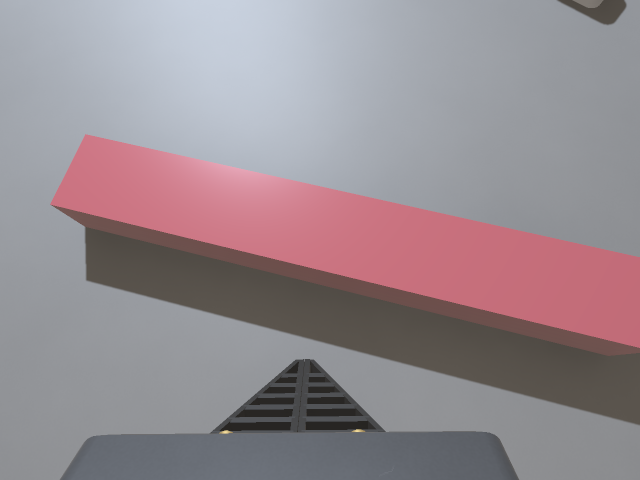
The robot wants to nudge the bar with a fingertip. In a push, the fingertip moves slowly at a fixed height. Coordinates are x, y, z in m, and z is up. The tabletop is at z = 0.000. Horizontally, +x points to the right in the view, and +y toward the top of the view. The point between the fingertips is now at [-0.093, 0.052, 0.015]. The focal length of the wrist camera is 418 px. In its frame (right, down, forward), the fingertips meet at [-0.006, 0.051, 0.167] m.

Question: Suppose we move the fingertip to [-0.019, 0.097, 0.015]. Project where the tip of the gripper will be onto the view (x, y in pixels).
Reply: [478, 257]

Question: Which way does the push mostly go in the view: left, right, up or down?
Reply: right

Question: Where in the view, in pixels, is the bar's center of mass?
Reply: [339, 241]

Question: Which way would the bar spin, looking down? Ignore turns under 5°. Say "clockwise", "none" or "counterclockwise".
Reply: counterclockwise

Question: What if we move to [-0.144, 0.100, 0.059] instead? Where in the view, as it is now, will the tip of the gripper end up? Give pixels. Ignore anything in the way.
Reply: [150, 216]
